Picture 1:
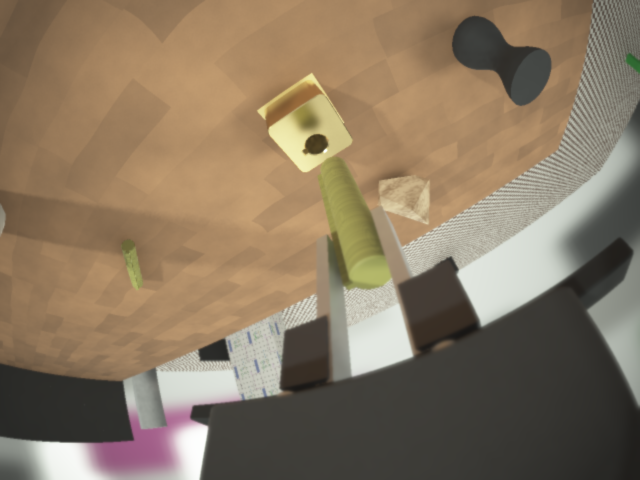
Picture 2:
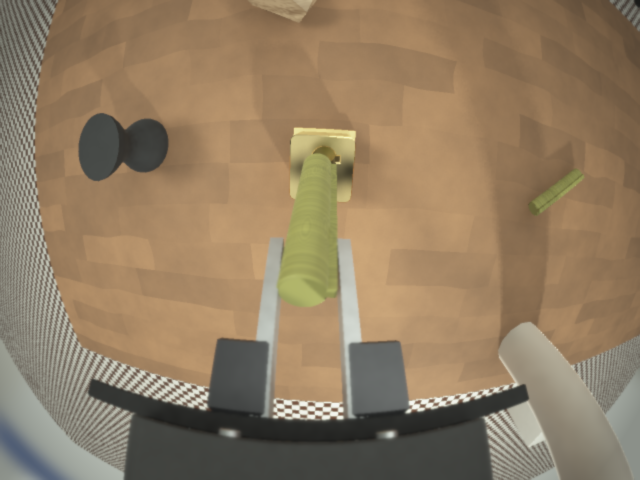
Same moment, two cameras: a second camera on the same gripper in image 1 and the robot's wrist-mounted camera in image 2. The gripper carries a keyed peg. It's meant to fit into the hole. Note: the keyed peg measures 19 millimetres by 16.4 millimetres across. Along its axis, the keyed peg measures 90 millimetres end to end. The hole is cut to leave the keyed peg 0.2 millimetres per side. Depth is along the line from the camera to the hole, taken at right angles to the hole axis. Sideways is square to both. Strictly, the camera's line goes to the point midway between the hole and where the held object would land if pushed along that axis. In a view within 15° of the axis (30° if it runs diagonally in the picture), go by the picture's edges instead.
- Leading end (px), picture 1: [333, 168]
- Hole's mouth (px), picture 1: [316, 144]
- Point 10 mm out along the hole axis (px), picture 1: [320, 152]
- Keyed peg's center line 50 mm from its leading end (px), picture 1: [350, 211]
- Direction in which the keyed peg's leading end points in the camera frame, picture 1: [-0.11, -0.62, 0.78]
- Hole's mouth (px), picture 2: [323, 158]
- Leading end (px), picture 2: [317, 165]
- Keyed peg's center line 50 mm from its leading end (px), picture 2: [311, 216]
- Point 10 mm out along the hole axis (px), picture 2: [323, 160]
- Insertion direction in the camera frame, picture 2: [0.04, -0.45, 0.89]
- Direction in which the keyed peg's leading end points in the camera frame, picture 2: [0.05, -0.66, 0.75]
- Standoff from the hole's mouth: 32.1 mm
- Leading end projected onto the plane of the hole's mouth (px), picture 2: [319, 157]
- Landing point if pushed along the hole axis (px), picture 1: [320, 143]
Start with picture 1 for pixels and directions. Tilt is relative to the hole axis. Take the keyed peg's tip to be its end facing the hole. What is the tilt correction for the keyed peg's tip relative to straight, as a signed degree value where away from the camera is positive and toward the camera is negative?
-14°
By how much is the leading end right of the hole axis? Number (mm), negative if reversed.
3.0
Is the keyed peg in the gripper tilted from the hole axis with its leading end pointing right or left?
Right
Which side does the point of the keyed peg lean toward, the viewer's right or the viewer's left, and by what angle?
The viewer's right, 2°
